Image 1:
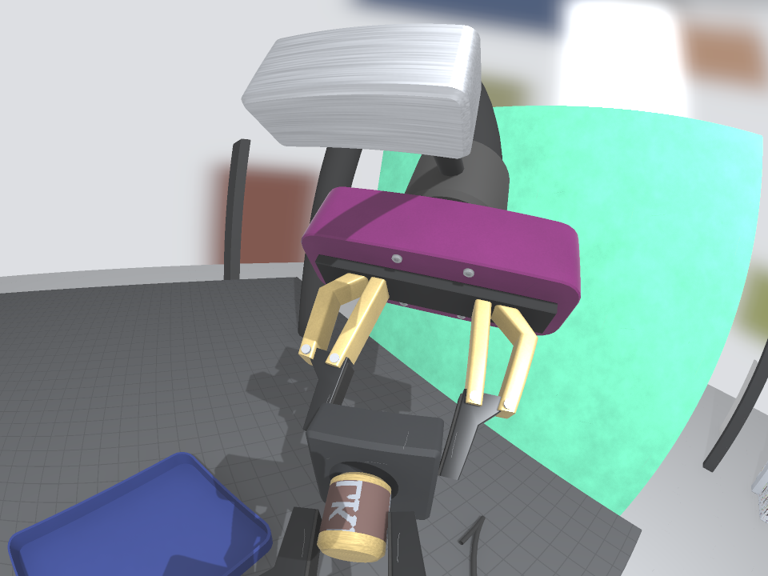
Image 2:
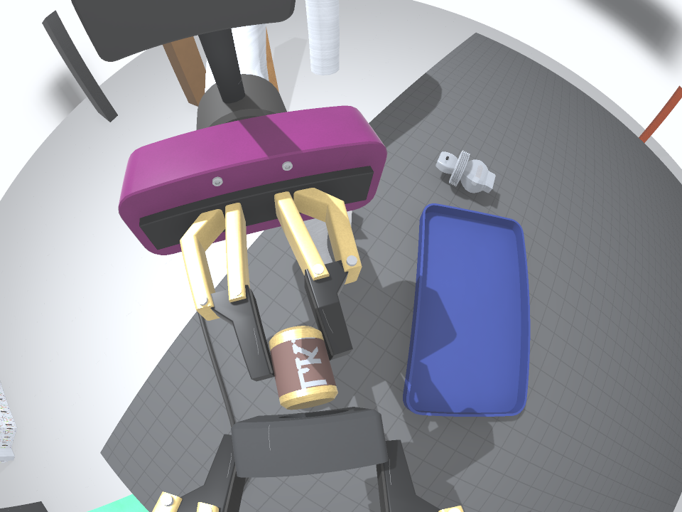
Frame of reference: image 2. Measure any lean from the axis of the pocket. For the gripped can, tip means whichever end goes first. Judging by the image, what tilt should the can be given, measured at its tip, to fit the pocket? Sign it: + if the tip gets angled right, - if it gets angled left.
-6°
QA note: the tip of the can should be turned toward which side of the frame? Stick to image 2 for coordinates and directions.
Left
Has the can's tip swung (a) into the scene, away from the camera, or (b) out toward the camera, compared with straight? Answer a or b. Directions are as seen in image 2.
b
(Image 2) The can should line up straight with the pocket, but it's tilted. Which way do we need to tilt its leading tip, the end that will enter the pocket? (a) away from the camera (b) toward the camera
a
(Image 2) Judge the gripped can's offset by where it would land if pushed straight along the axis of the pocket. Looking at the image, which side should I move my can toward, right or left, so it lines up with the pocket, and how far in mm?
Right, 0.7 mm
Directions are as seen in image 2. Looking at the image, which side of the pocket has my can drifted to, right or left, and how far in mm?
Left, 0.7 mm
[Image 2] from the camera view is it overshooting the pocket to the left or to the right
to the left
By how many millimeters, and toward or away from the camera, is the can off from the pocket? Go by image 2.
6.6 mm toward the camera.
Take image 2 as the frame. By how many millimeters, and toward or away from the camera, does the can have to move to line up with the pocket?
6.6 mm away from the camera.
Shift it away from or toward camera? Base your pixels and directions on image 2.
Away
